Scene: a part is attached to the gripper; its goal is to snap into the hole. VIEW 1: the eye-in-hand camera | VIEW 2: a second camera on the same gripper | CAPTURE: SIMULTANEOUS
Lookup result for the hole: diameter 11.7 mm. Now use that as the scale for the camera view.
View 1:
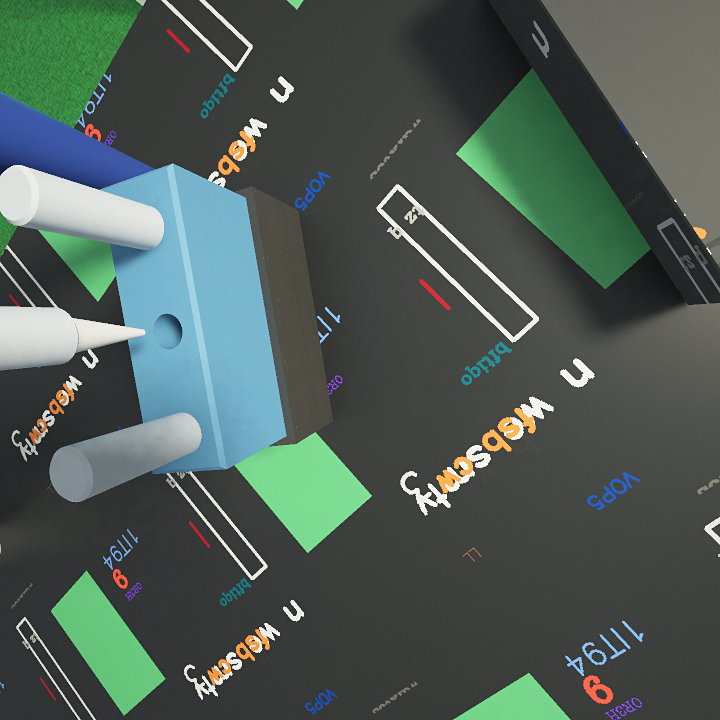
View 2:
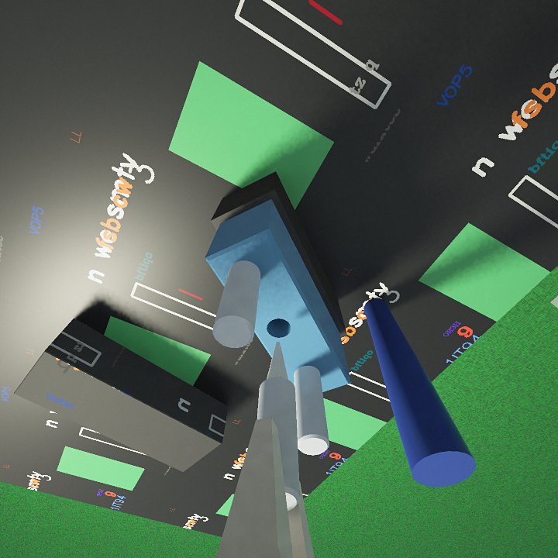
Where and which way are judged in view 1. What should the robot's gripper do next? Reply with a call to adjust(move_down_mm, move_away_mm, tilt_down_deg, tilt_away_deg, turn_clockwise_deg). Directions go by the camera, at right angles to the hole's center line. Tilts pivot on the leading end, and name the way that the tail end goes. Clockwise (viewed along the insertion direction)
adjust(0.0, 0.3, 0, 0, 0)
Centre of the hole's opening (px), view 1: [167, 331]
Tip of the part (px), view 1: [142, 332]
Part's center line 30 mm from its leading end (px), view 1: [42, 336]
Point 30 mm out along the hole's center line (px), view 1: [82, 335]
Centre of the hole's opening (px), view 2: [278, 328]
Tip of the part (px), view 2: [278, 343]
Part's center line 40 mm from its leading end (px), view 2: [276, 420]
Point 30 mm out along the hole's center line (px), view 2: [278, 375]
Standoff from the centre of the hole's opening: 10.6 mm
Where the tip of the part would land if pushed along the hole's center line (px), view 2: [278, 328]
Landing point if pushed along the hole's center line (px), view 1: [168, 331]
